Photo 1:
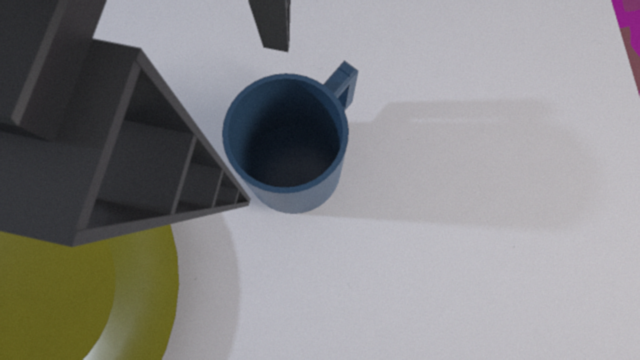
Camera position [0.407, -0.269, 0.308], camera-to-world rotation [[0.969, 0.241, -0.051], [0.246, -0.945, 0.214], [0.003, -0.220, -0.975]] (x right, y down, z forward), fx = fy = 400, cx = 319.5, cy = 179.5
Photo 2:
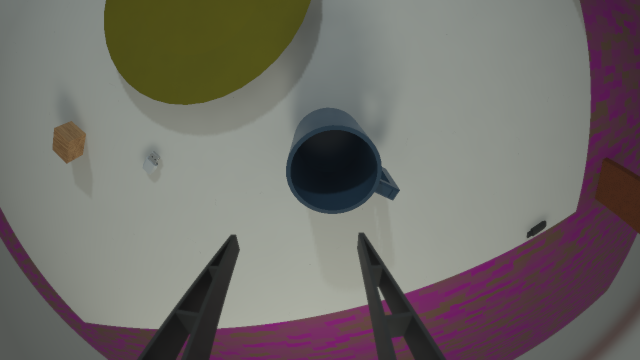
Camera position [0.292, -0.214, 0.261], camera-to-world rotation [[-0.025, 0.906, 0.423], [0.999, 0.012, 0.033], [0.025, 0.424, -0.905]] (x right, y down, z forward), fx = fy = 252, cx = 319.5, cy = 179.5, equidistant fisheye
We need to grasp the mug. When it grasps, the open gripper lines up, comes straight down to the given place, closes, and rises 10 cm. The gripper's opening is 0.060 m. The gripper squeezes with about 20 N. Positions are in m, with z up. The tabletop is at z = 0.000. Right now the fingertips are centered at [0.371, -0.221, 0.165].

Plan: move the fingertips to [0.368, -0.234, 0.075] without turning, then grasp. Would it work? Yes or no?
Yes
